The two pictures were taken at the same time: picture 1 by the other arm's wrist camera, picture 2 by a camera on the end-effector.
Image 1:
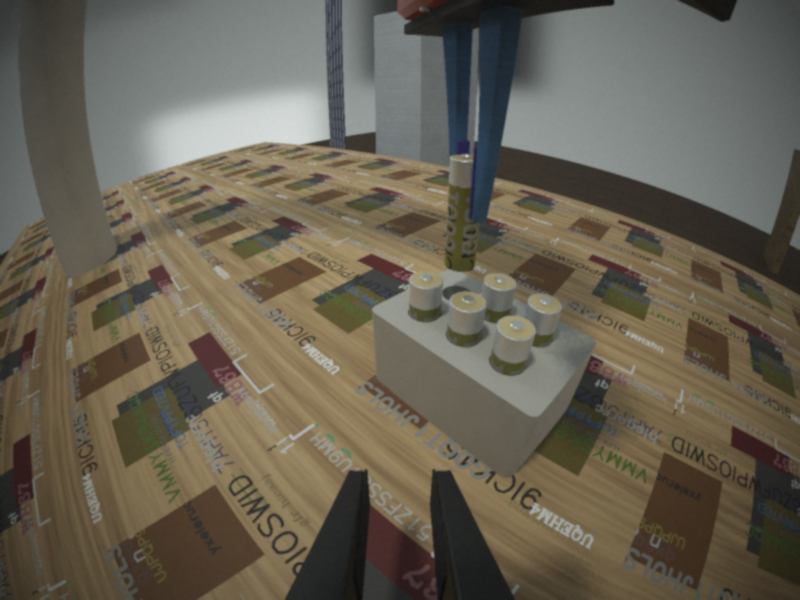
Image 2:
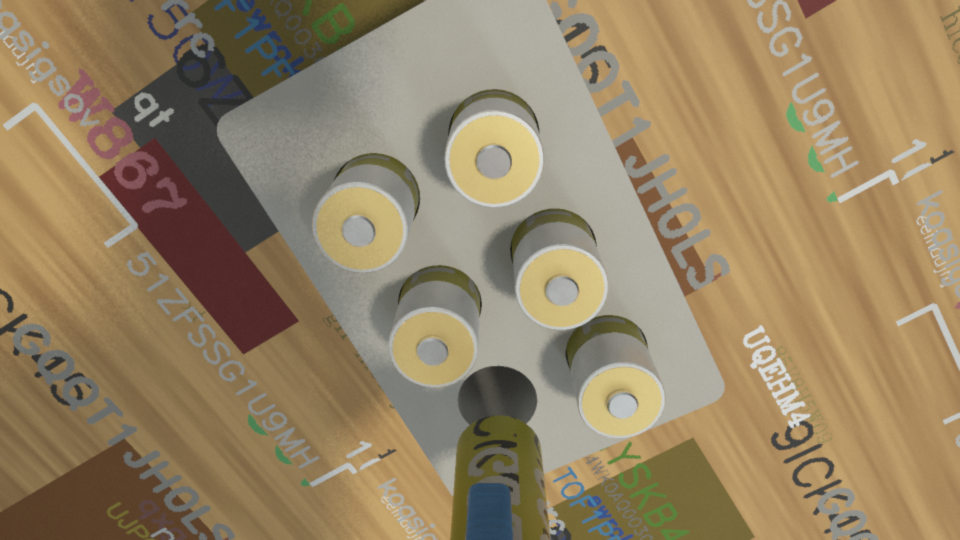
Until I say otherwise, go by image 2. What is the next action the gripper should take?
It's lined up and straight, so guide it straight in.
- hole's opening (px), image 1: x=457, y=293
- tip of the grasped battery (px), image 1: x=459, y=265
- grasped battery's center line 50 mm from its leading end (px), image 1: x=467, y=157
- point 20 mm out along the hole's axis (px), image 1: x=460, y=256
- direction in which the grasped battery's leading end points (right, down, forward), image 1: [0.00, 0.83, 0.56]
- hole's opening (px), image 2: x=497, y=400
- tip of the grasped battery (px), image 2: x=498, y=450
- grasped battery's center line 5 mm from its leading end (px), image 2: x=499, y=468
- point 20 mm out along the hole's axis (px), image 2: x=498, y=465
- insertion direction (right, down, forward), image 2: [0.01, -0.37, 0.93]
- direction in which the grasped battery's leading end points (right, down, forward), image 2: [0.01, -0.37, 0.93]
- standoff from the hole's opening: 15.8 mm
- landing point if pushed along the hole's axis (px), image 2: x=497, y=400
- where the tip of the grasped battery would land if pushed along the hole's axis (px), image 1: x=456, y=293
